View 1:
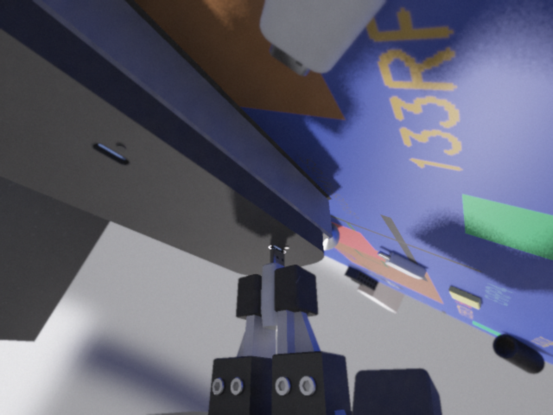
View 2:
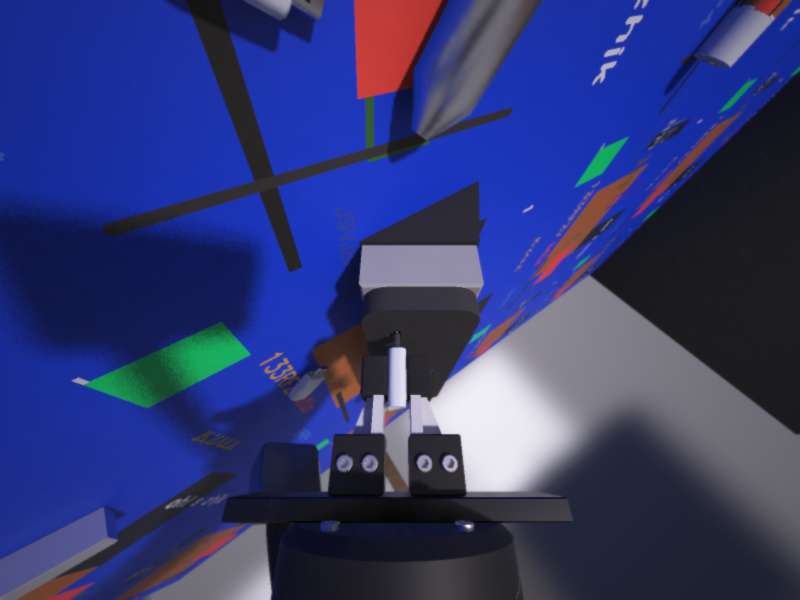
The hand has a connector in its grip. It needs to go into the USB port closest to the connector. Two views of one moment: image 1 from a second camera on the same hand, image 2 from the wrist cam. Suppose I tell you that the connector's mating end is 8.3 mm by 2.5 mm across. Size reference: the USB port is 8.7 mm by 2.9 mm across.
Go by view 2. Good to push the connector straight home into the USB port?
Yes. It's lined up and straight, so guide it straight in.
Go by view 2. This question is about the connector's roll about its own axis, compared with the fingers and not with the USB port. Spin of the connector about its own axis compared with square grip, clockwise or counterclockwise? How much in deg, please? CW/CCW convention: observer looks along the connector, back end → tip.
0 degrees
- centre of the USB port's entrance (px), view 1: (277, 249)
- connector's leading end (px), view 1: (277, 251)
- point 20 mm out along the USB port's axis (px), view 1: (277, 300)
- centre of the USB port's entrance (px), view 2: (397, 334)
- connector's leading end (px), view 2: (397, 336)
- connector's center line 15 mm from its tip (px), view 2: (397, 371)
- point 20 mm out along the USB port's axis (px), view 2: (397, 382)
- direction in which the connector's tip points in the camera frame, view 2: [0.00, -0.86, 0.52]
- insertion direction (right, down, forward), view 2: [0.00, -0.86, 0.52]
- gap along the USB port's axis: 0.9 mm
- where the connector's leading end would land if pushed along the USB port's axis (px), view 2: (397, 334)
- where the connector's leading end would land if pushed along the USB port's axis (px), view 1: (277, 249)
